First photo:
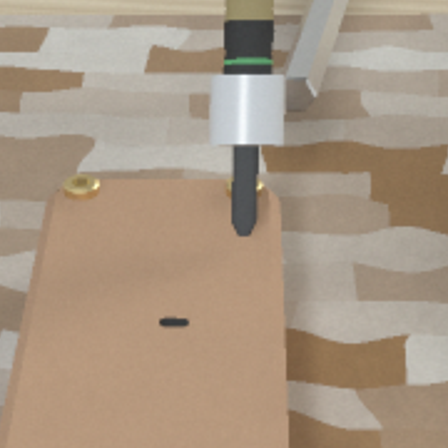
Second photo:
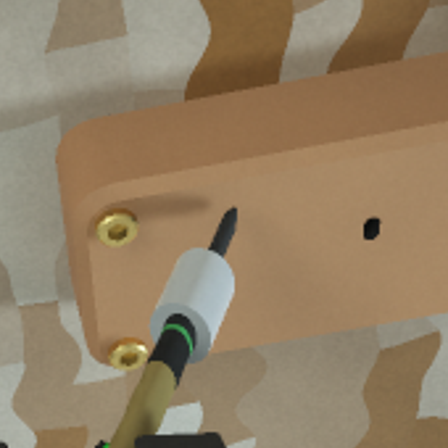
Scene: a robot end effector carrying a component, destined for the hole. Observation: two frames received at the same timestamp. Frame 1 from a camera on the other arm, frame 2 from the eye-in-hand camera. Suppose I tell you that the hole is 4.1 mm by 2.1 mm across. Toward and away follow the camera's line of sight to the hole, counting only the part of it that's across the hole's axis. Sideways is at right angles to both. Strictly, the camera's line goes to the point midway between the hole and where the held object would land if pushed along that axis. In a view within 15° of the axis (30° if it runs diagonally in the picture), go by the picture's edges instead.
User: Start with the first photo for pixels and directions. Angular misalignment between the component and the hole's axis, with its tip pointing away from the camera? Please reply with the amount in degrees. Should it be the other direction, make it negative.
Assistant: -30.4
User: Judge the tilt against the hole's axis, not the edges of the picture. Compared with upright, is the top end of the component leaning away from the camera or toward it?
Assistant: away
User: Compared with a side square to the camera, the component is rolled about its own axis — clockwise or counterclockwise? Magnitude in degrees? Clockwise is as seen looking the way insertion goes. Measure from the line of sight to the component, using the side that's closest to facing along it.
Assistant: Unclear from this view: probably between 14.0 degrees clockwise and 23.0 degrees counterclockwise. A closer look or another angle would help.
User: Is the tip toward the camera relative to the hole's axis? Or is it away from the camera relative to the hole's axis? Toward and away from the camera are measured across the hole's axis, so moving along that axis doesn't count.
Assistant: away
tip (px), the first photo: [243, 236]
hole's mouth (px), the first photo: [174, 322]
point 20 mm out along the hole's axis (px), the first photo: [173, 193]
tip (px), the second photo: [234, 212]
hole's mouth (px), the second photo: [371, 228]
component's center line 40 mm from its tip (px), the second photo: [130, 445]
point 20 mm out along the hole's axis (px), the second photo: [426, 335]
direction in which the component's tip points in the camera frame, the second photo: [0.44, -0.68, 0.58]
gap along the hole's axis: 1.8 mm
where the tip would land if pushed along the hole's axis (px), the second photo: [230, 203]
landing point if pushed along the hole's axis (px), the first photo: [243, 246]
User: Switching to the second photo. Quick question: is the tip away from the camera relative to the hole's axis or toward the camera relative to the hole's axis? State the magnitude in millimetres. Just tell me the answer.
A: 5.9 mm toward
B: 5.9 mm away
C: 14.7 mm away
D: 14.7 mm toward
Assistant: D
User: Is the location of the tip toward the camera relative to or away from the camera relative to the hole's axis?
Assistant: toward
